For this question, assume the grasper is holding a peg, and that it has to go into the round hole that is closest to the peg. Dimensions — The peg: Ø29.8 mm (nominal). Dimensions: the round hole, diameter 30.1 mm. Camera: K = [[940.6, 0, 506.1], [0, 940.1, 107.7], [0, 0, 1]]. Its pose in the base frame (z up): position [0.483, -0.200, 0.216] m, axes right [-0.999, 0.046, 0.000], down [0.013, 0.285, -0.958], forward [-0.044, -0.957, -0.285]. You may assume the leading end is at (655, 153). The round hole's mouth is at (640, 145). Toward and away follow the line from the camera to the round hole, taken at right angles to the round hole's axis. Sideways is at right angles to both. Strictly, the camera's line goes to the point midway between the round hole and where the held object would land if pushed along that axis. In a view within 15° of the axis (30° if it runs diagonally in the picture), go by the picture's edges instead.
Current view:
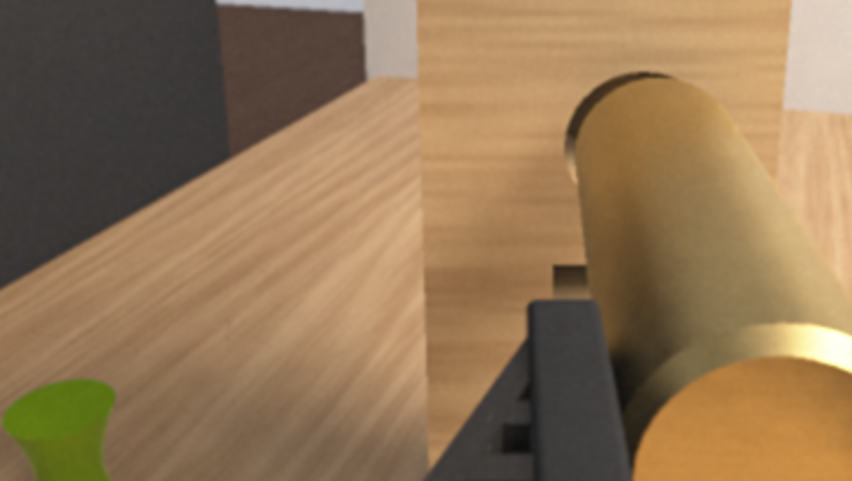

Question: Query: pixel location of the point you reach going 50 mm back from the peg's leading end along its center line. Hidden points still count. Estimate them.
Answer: (701, 278)

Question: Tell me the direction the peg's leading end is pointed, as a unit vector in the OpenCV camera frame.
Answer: [0.03, -0.29, 0.96]

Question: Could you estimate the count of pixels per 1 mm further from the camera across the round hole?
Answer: 4.8

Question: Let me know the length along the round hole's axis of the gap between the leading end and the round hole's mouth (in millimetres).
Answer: 12.0 mm

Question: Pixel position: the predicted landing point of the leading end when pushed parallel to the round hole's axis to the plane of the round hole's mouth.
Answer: (646, 133)

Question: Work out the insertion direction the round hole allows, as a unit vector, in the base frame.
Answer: [-0.05, -1.00, 0.00]

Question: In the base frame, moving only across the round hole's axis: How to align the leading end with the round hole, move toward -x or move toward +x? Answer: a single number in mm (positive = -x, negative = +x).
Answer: -1.0

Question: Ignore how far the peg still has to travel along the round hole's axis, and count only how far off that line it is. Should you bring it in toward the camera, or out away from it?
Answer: Out away from it

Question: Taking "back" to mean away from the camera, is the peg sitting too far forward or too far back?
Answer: too far forward

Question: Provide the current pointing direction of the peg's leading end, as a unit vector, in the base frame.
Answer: [-0.08, -1.00, 0.00]

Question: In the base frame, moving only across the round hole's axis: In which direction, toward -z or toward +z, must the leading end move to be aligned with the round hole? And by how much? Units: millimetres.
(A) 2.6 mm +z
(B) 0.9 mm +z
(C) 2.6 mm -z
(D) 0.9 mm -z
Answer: C
